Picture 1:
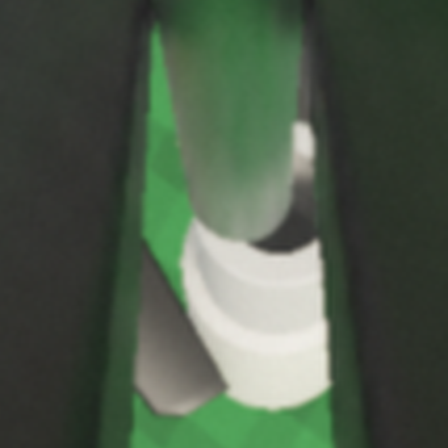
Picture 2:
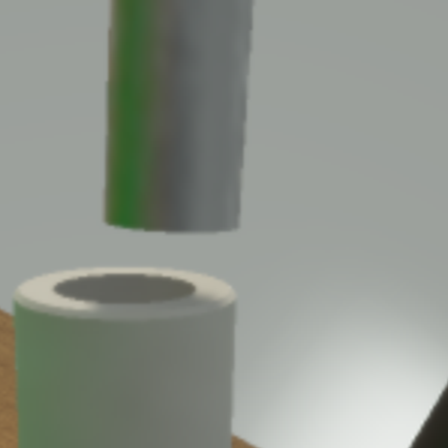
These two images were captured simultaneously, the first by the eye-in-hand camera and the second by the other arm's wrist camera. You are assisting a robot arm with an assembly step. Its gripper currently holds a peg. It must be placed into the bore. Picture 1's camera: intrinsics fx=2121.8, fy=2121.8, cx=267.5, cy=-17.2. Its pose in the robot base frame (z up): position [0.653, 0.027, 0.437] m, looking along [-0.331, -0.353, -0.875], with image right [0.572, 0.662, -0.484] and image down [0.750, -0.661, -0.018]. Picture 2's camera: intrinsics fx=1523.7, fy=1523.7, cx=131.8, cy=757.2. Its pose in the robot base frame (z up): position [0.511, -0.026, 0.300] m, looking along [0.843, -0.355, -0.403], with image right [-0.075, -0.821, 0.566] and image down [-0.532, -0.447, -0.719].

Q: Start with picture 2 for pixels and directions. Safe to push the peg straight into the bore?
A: Not yet. Swing the peg's tail end 2 deg to the left and 3 deg toward the viewer, pivoting on its leading end. Move the peg 2.9 mm to the left and 1.4 mm away from the viewer. Then push it straight in.
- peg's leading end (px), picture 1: (239, 191)
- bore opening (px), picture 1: (279, 201)
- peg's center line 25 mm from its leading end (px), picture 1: (235, 124)
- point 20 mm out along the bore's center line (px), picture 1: (282, 135)
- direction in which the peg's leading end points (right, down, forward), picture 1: [0.00, 0.28, 0.96]
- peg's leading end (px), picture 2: (171, 224)
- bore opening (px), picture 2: (124, 288)
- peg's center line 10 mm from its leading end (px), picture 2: (179, 45)
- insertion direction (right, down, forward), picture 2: [0.00, 0.88, 0.48]
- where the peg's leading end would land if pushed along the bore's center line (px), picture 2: (170, 293)
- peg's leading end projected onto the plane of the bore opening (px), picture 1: (240, 203)
